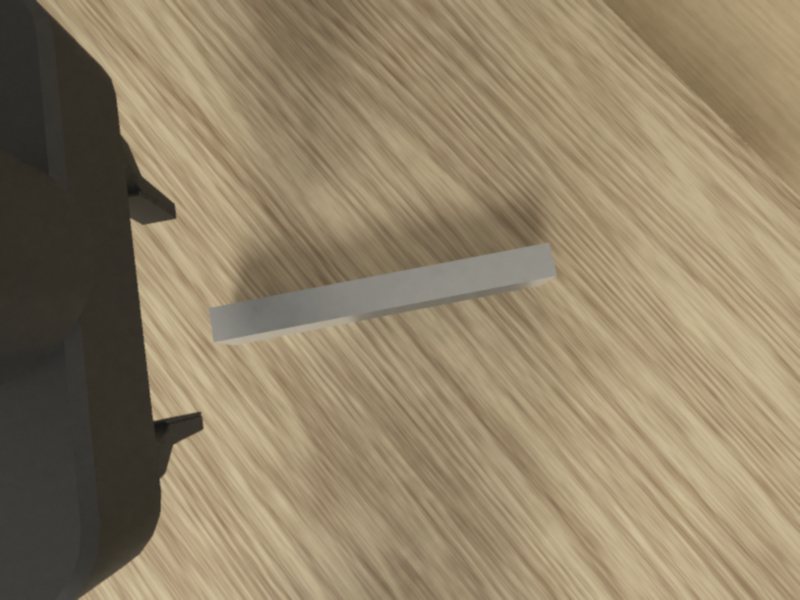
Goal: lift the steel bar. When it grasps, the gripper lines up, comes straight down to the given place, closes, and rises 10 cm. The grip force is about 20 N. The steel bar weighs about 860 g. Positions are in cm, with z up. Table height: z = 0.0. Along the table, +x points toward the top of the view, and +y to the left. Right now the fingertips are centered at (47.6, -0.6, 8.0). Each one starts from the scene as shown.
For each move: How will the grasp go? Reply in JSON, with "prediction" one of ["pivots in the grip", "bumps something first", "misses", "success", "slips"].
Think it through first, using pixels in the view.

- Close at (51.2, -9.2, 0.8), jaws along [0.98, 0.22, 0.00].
Open fingertips: (366, 202) and (396, 338)
Their height above the table: 0.8 cm
Way in: clear.
The fingers overlap it by 2.3 cm from their tips.
Width at the pads: 1.8 cm
Once gripped, the pads press on it head-on.
Weight: about 860 g
Center of mass: (384, 296), 0.1 cm horizontally from the middle of where it's gripped
The pads can hold that.
Answer: {"prediction": "success"}

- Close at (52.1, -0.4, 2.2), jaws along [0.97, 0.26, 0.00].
Open fingertips: (207, 179) and (239, 319)
Their height above the table: 2.2 cm
Way in: a finger hits the steel bar at (246, 317).
Answer: {"prediction": "bumps something first"}

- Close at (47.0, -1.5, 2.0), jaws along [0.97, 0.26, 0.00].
Open fingertips: (225, 266) and (258, 412)
Their height above the table: 2.0 cm
Way in: clear.
The fingers overlap it by 1.2 cm from their tips.
Width at the pads: 1.8 cm
Once gripped, the pads press on it head-on.
Weight: about 860 g
Center of mass: (384, 296), 8.3 cm horizontally from the middle of where it's gripped
That's more twist than the pads can resist.
Answer: {"prediction": "pivots in the grip"}
